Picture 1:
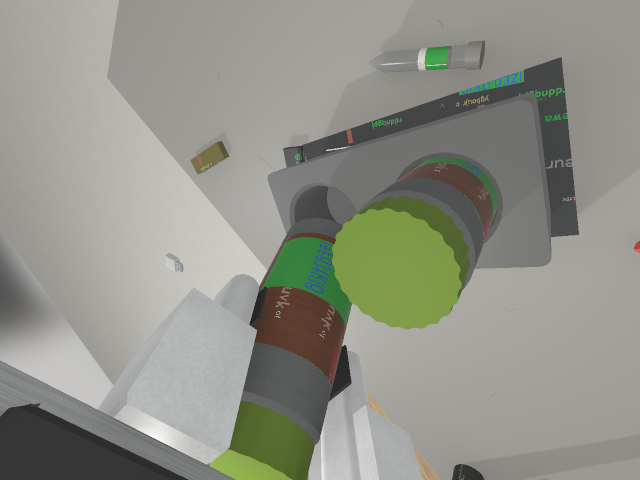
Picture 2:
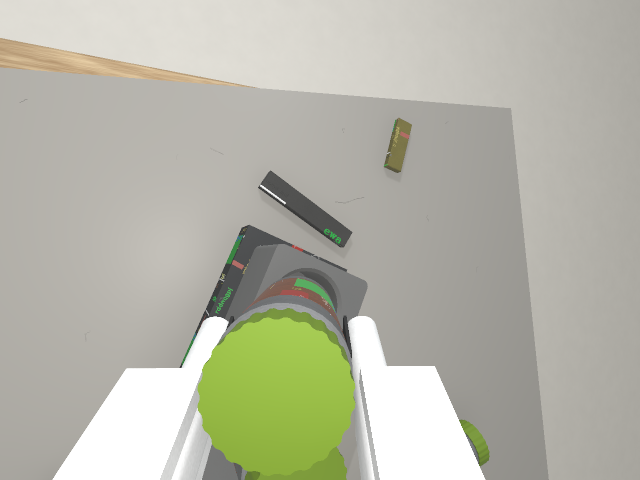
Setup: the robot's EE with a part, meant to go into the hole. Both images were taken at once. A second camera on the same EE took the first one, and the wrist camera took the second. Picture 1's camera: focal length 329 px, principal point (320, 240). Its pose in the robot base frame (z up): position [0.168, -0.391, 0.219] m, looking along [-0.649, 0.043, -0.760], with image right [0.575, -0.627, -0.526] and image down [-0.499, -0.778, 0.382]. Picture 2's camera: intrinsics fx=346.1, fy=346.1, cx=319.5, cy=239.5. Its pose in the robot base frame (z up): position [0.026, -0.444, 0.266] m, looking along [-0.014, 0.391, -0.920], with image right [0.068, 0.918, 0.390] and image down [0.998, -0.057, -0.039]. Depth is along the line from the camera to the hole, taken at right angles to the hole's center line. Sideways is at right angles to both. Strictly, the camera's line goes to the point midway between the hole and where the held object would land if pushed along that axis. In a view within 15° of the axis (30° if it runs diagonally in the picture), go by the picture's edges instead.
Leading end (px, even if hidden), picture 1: (324, 247)
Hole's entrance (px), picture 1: (323, 224)
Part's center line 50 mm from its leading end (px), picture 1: (293, 330)
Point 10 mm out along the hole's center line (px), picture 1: (313, 231)
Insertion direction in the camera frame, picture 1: [0.53, -0.38, 0.76]
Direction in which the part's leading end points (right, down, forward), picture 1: [0.26, -0.64, 0.72]
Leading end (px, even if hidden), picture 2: (295, 313)
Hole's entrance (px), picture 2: (306, 307)
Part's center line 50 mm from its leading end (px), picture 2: (289, 340)
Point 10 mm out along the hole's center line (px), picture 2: (312, 310)
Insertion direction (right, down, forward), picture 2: [-0.39, 0.04, 0.92]
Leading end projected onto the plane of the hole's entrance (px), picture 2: (289, 310)
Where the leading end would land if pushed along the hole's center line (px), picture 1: (335, 238)
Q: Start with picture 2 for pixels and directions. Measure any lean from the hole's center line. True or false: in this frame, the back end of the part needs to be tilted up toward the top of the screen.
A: True
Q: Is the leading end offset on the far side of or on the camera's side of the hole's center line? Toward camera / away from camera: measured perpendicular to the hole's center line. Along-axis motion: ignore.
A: Camera's side
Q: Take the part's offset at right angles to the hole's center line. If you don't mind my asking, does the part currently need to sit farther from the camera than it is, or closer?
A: farther
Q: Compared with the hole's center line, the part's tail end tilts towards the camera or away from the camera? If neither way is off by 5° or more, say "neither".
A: Towards
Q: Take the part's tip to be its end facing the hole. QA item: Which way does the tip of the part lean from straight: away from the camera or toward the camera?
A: The tip leans 19° away from the camera.
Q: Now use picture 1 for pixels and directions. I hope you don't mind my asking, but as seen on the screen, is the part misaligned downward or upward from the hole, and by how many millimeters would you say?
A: Downward, 10.0 mm
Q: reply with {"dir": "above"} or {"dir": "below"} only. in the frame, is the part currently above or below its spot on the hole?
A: {"dir": "below"}
